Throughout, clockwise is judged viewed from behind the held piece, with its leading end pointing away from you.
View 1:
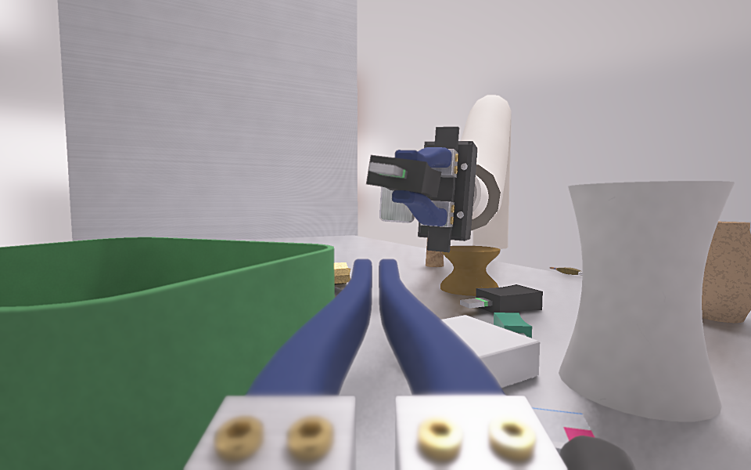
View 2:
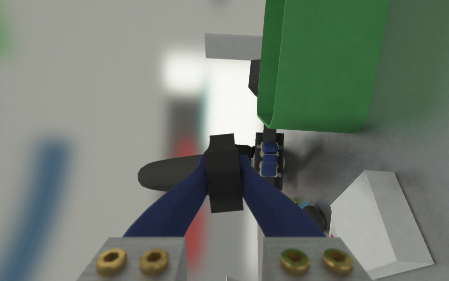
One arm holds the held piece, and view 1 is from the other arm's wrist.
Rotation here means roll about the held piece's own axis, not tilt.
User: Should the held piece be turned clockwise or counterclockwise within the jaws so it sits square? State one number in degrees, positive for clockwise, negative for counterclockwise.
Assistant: +6
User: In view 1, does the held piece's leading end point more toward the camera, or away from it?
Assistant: Toward
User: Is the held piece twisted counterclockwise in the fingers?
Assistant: Yes
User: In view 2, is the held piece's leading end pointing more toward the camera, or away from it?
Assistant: Away
